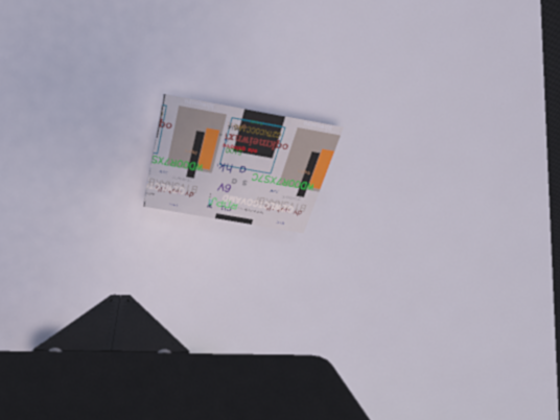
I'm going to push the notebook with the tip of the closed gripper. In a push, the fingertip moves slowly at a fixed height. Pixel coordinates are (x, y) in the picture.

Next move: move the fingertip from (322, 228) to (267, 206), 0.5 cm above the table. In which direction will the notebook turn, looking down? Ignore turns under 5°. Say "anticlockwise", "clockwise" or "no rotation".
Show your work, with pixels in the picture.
In the picture, it goes mostly left.
The center of mass is at (237, 167).
The push's line passes below the center of mass.
Pushing left, below the center of mass, turns it clockwise.
Answer: clockwise
